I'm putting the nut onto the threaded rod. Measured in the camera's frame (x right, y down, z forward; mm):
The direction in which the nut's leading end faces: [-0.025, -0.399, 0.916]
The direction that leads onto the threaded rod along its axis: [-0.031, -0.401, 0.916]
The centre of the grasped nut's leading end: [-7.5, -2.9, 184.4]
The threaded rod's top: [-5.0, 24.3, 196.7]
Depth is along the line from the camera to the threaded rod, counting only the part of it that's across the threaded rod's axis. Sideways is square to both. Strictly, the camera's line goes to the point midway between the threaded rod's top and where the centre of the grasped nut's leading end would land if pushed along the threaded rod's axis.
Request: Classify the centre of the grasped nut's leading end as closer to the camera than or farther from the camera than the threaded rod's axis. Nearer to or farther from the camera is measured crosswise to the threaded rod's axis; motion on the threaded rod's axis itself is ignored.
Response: Closer

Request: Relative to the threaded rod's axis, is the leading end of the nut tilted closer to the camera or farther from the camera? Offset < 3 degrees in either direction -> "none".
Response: none

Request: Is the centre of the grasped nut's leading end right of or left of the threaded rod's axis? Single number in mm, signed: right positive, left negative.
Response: -2.8
